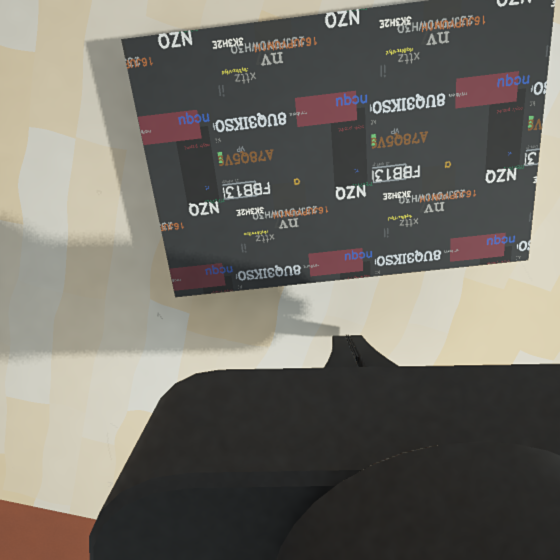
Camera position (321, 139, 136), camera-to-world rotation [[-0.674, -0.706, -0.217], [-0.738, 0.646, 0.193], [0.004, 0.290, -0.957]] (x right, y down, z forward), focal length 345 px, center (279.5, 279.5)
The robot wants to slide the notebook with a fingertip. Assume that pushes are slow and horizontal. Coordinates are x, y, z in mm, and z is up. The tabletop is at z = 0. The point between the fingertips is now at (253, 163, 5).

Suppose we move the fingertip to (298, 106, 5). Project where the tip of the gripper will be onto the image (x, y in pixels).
(391, 159)

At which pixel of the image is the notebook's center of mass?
(340, 160)

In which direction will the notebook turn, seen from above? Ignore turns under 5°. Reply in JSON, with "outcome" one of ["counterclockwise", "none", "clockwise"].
{"outcome": "counterclockwise"}

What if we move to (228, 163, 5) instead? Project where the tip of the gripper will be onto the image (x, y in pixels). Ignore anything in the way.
(384, 378)
